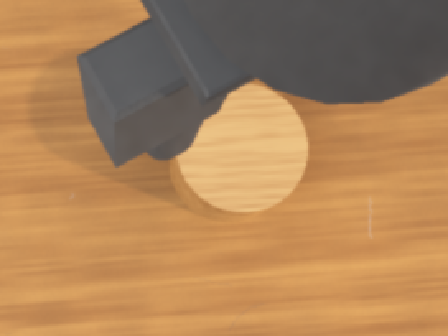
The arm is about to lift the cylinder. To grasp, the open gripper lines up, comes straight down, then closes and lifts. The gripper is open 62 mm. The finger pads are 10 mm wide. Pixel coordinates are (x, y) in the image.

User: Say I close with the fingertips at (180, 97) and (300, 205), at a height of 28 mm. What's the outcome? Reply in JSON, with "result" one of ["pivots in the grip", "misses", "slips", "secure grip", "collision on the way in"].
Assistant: {"result": "secure grip"}
